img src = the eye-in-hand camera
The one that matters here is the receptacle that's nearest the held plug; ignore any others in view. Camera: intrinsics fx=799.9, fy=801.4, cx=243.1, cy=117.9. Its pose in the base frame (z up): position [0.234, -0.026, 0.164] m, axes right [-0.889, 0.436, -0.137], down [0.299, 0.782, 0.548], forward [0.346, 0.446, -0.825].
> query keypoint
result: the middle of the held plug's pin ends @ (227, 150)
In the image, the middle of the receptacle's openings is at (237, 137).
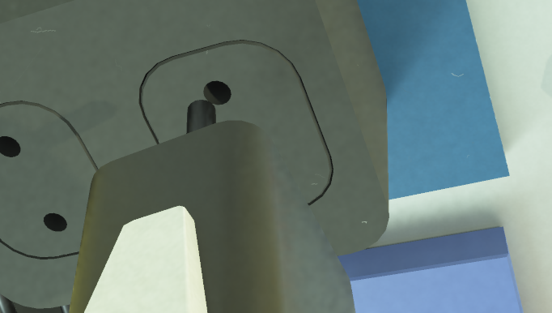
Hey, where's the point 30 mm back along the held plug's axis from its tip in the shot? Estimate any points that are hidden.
(230, 301)
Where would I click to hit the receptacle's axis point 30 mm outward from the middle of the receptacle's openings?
(207, 254)
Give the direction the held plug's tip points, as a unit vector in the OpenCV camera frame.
[-0.03, -0.63, 0.78]
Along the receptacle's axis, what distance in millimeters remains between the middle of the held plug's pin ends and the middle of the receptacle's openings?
11.7 mm
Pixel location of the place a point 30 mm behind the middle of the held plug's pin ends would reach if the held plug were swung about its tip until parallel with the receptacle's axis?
(191, 285)
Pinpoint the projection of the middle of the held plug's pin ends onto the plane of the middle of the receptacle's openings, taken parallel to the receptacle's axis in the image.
(237, 111)
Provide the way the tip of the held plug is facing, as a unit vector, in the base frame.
[0.11, -0.16, -0.98]
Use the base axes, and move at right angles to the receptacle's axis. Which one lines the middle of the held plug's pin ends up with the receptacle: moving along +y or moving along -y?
+y
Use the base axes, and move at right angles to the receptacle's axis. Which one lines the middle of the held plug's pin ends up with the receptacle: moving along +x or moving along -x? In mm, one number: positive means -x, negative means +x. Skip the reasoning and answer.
-2.5
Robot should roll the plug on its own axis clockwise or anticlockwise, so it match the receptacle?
clockwise
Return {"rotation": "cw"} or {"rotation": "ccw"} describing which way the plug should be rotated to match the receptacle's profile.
{"rotation": "cw"}
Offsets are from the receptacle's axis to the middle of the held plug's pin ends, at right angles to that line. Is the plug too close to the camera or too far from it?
Too close
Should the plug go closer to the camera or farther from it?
Farther
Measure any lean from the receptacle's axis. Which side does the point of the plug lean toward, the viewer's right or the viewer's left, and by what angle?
The viewer's left, 10.5°
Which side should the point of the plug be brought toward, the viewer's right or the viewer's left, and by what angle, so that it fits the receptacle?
The viewer's right, 10.5°
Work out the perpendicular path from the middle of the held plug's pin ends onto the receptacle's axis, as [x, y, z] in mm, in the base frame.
[2.5, 4.8, 0.0]
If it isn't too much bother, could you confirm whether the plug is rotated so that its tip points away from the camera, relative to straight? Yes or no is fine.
No
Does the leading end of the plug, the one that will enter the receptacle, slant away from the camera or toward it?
toward
